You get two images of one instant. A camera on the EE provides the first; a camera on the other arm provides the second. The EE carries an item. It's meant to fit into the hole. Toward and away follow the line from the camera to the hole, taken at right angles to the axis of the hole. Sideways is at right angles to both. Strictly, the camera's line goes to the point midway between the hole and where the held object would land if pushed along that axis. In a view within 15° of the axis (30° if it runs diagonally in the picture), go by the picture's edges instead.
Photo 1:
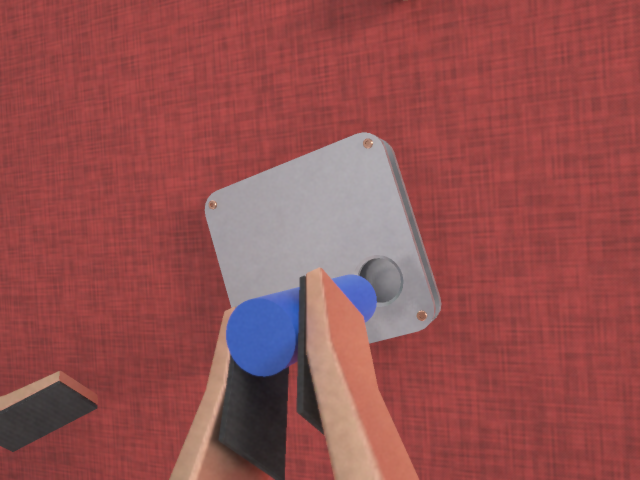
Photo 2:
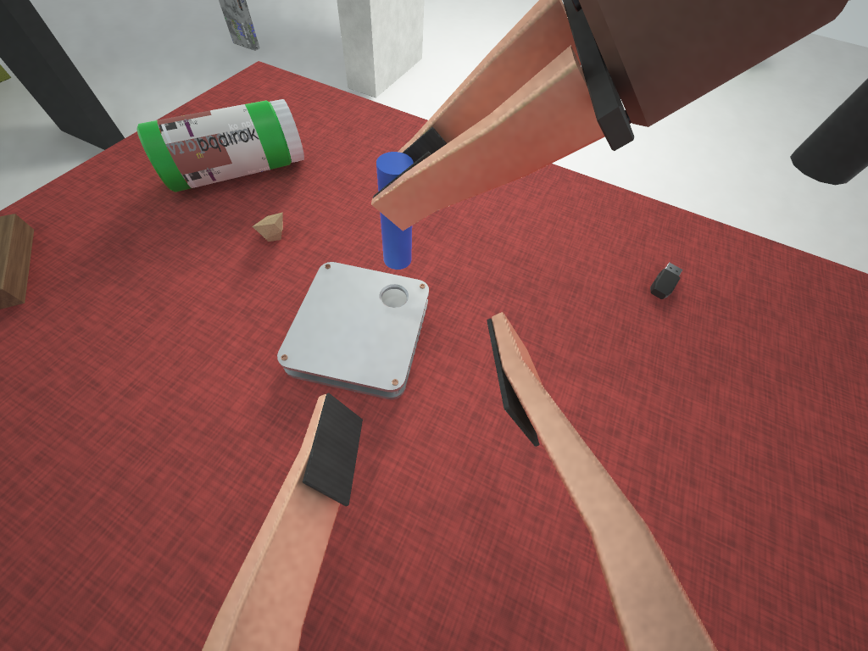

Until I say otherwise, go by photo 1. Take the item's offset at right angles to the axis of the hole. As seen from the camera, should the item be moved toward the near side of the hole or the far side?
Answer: far
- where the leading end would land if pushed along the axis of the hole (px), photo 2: (398, 295)
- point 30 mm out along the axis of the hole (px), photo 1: (354, 289)
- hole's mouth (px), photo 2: (394, 295)
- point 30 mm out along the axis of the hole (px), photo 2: (392, 268)
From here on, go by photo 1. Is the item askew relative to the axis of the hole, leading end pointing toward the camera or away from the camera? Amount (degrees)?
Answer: away, 1°
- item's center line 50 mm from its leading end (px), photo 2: (395, 190)
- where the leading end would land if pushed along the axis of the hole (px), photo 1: (382, 287)
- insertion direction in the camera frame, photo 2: [-0.07, 0.51, 0.85]
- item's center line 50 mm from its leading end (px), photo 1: (288, 325)
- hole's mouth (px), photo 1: (377, 280)
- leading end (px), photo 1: (351, 300)
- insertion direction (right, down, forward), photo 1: [0.37, -0.03, 0.93]
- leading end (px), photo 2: (397, 258)
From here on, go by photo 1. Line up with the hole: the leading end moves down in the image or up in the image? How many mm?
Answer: up, 3.1 mm
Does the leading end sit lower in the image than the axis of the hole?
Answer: yes
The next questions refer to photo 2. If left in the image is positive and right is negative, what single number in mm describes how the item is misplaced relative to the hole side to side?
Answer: -3.2 mm
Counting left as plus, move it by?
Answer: 3.2 mm
